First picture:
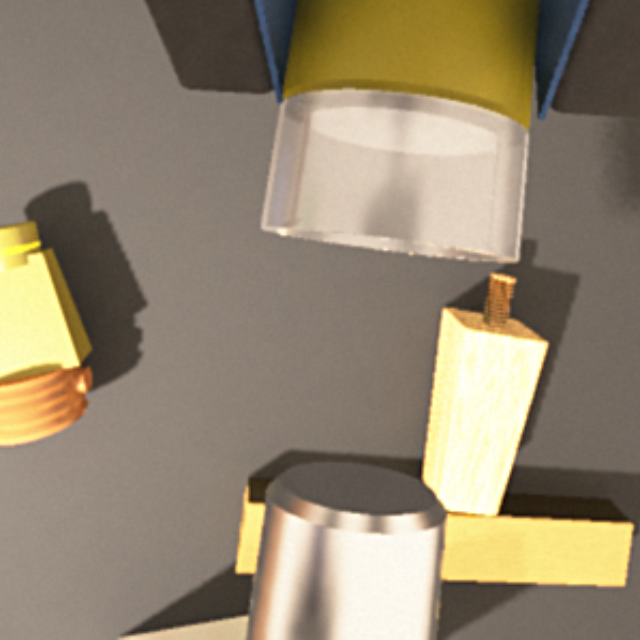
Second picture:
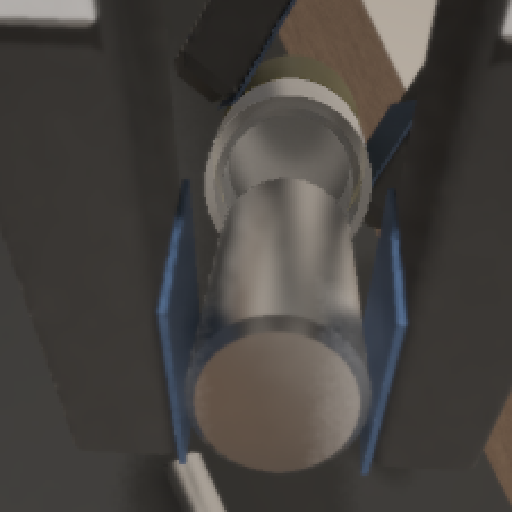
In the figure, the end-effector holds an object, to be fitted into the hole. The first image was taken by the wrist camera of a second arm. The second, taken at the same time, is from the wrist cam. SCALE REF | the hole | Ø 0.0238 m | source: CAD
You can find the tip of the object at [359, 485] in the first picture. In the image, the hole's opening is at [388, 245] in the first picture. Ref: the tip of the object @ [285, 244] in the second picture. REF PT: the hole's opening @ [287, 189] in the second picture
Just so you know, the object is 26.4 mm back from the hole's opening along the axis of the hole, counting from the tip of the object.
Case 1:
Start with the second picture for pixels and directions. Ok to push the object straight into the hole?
Yes. It's lined up and straight, so guide it straight in.
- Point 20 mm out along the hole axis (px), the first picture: [366, 424]
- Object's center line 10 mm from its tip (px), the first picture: [347, 586]
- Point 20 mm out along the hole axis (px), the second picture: [285, 229]
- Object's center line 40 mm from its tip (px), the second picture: [277, 382]
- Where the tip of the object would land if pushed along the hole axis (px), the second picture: [288, 189]
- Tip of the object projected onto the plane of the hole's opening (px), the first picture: [388, 245]
